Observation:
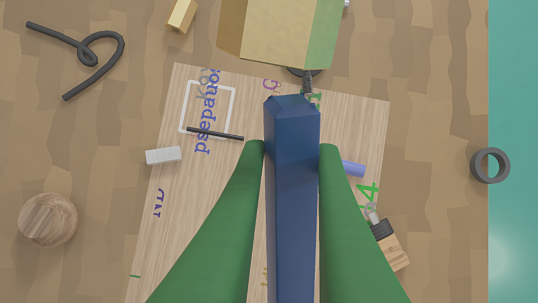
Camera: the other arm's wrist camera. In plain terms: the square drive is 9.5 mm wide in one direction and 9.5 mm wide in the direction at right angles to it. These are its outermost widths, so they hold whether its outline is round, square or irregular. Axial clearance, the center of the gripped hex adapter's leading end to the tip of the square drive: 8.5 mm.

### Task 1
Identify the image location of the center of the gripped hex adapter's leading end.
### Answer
(272, 58)
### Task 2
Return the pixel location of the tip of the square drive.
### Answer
(291, 99)
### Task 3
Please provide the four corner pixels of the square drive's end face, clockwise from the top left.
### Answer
(267, 95), (303, 91), (316, 104), (277, 108)
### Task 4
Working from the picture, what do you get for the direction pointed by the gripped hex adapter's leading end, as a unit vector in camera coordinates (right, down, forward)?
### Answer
[-0.17, 0.94, 0.30]
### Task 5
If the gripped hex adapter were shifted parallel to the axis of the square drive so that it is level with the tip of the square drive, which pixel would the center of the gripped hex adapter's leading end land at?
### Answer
(273, 100)
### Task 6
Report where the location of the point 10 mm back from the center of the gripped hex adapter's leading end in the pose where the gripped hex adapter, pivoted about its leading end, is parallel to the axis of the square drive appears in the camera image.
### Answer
(272, 4)
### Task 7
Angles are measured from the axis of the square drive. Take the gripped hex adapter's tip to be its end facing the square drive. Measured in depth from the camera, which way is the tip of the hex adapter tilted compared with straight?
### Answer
Toward the camera
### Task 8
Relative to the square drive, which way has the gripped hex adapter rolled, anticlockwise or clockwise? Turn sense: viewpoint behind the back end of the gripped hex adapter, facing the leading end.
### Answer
Clockwise
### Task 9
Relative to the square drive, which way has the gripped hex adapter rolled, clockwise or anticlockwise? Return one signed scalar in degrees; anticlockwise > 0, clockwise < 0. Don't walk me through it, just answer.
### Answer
-18
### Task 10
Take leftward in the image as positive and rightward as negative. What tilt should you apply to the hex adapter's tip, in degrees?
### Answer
-11°
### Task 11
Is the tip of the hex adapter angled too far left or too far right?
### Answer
Too far left
